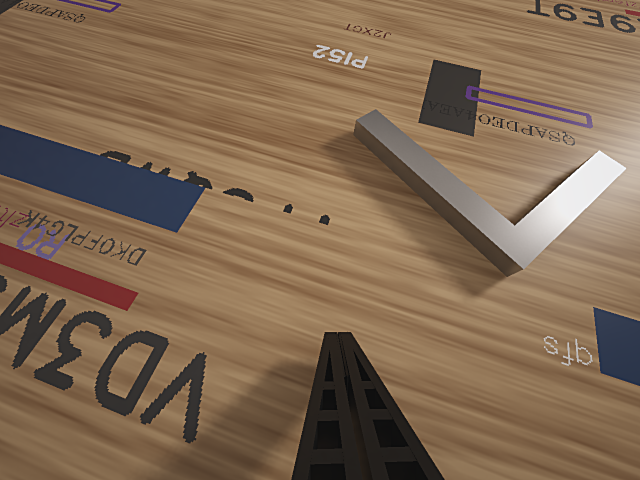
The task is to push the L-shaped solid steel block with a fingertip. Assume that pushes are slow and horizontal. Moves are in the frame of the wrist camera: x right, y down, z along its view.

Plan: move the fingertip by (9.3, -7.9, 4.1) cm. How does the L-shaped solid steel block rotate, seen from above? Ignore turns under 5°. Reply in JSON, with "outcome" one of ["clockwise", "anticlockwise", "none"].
{"outcome": "none"}

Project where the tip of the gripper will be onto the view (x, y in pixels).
(514, 162)

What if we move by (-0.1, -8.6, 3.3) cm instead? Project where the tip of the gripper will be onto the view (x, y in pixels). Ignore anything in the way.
(330, 143)
